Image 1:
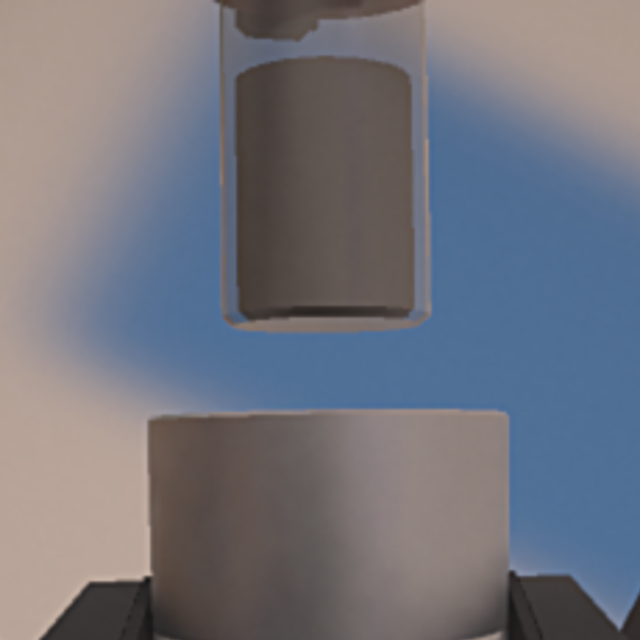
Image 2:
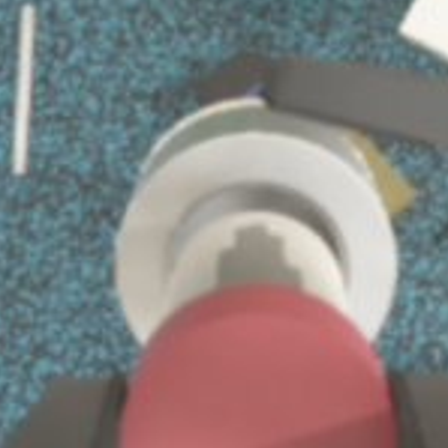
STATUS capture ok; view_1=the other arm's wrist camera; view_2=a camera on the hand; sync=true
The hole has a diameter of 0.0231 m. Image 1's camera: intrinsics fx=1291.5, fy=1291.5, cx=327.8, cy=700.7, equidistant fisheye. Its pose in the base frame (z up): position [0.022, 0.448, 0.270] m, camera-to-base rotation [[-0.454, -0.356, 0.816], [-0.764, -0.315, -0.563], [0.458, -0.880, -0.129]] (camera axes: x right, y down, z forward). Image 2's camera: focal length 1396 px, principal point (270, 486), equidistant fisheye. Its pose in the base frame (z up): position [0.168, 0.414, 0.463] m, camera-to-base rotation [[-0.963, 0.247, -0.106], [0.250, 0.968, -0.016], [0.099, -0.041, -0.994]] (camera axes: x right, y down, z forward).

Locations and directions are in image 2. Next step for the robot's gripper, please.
It's lined up and straight, so guide it straight in.
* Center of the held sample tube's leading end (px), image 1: (326, 325)
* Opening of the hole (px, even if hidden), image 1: (327, 413)
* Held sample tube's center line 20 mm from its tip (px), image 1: (324, 143)
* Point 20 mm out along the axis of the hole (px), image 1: (325, 227)
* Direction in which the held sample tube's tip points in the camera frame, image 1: [0.01, 0.98, 0.20]
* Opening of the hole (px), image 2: (255, 272)
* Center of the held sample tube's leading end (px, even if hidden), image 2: (255, 292)
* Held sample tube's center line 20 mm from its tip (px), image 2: (256, 344)
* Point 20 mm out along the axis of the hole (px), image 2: (256, 318)
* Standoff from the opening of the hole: 9.4 mm
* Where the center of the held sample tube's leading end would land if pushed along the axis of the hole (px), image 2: (255, 272)
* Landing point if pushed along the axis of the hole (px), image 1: (327, 413)
